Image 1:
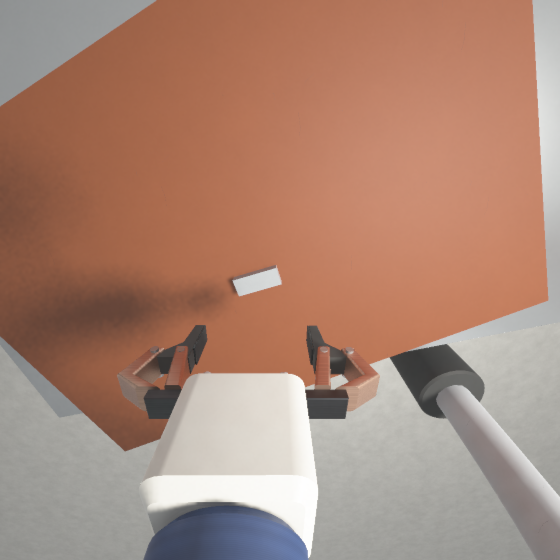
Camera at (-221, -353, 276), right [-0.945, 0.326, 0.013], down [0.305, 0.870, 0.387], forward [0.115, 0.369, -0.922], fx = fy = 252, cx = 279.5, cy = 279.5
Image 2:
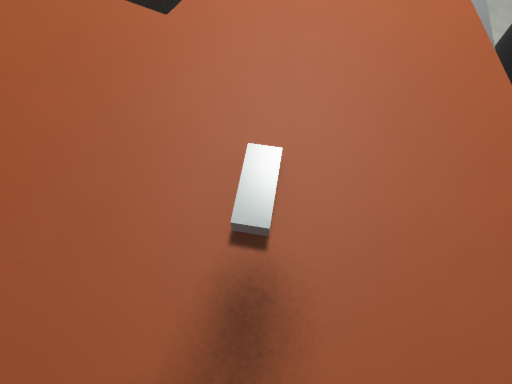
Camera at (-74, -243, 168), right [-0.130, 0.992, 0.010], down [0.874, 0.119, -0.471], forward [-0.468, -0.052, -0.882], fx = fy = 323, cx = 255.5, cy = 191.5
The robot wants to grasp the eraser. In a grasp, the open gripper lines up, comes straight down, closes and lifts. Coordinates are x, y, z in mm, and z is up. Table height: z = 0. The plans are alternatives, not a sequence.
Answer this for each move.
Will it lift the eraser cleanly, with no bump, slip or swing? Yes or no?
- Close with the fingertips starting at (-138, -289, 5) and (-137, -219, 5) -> Yes
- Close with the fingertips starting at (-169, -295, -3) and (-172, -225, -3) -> No
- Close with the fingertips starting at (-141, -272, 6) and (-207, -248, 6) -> No
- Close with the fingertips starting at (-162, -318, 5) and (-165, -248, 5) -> No
